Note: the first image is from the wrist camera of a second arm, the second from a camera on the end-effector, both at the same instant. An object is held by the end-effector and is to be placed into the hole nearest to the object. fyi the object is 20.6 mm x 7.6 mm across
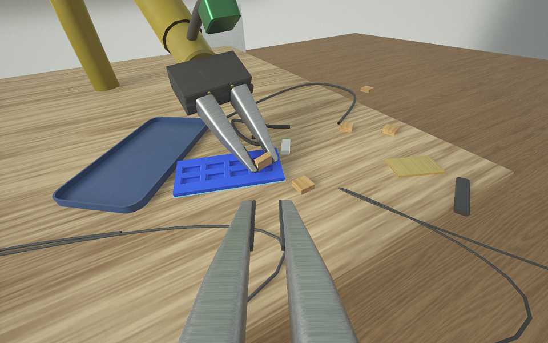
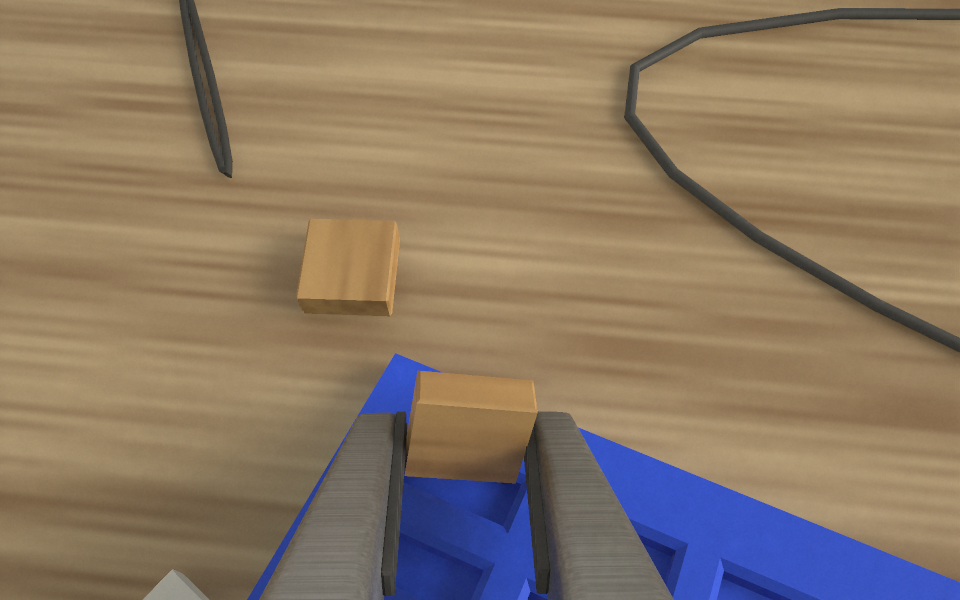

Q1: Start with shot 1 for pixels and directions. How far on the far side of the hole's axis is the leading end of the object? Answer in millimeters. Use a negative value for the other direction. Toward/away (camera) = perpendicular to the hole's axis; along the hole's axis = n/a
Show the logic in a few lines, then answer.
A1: Shot 1: leading end at (263, 165), hole at (263, 168)
Shot 2: leading end at (459, 464), hole at (459, 478)
Let g be the gap along the axis, d the offset away from shot 1's camera, and s the offset to the right in shot 1
s ≈ 0.2 mm
In shot 1 it looks 4.1 mm out along the axis: 0.67 g + 0.75 d = 4.1
In shot 2 it looks 2.5 mm out along the axis: 0.41 g - 0.82 d + 0.4 s = 2.5
Solving: g = 6.0 mm, d = 0.1 mm
Answer: 0.1
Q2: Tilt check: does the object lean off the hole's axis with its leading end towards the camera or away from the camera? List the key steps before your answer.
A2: If it were straight, the object would be seen about 43° from end-on
It's seen about 28° from end-on
Its rear end leans 43 - 28 = 15° towards the camera, so its leading end points away from the camera
Answer: away
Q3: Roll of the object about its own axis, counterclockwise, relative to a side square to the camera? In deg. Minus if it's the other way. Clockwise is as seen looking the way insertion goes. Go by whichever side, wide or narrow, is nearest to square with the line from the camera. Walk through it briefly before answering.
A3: Across its leading end, its midline runs from (257, 169) to (269, 161)
Square to the camera, that would run from (255, 165) to (270, 164)
So it's rolled about 31° counterclockwise
Answer: 31
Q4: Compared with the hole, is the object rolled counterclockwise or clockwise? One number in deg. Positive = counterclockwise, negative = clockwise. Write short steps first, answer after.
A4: Across its leading end, its midline runs from (257, 169) to (269, 161)
Matched to the hole, that would run from (255, 166) to (270, 164)
So it's rolled about 25° counterclockwise
Answer: 25
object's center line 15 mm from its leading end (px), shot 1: (263, 159)
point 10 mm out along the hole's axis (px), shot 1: (263, 163)
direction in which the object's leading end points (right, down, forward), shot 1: [-0.01, 0.45, 0.89]
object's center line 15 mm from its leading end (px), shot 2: (472, 411)
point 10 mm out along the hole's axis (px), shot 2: (461, 455)
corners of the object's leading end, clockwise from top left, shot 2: (407, 447), (509, 454), (512, 482), (406, 475)
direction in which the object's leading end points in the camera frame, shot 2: [-0.16, 0.76, 0.63]
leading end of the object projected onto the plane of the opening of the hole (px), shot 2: (458, 478)
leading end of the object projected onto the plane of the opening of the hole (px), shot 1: (263, 168)
